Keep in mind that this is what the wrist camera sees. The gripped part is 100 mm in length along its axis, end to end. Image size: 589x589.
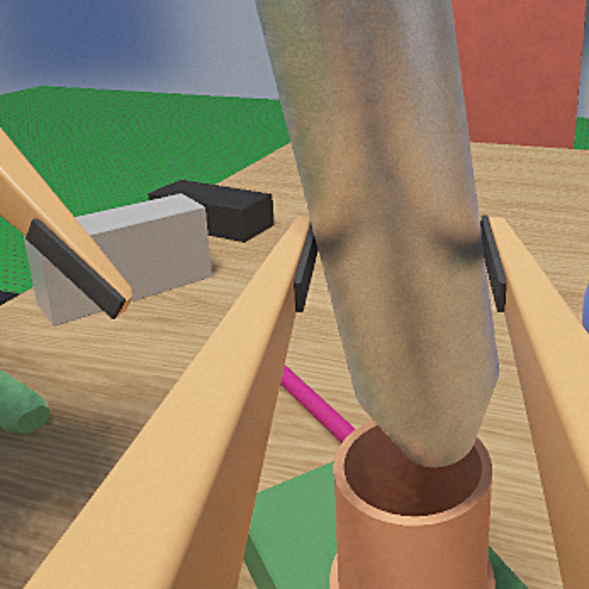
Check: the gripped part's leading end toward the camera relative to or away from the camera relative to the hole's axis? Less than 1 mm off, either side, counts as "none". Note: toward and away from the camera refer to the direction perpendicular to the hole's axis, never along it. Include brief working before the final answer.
Tip at [438, 436], hole at [412, 462]
Gap along the axis ≈ 10.9 mm
Pushed straight in, it lands at [437, 477]
Its miss has a component of 14.1 px toward the camera
Scale that way ≈ 3.19 px/mm
Offset = 14.1 / 3.19 = 4.4 mm
Answer: toward
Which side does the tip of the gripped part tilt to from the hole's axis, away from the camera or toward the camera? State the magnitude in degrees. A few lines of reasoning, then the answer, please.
If it were straight, the gripped part would be seen about 51° from end-on
It's seen about 44° from end-on
Its back end leans 51 - 44 = 7° toward the camera, so its tip points away from the camera
Answer: away, 7 deg
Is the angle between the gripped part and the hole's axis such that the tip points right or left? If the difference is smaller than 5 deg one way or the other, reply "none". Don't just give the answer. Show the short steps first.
Tip at [438, 436]
50 mm back along its center line: [399, 237]
If it were straight, that would be at [442, 220]
The difference has a component of 42.5 px left
At about 5.34 px/mm, that's 42.5 / 5.34 = 8.0 mm
Its back end leans asin(8.0 / 50) = 9° that way, so its tip points right
Answer: right
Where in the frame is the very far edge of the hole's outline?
[414, 418]
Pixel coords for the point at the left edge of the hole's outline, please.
[344, 460]
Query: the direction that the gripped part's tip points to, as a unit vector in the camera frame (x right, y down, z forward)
[0.16, 0.89, 0.43]
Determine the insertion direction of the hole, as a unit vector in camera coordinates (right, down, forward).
[0.00, 0.95, 0.32]
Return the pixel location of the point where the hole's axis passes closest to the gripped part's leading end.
[413, 422]
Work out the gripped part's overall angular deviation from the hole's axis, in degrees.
12 deg
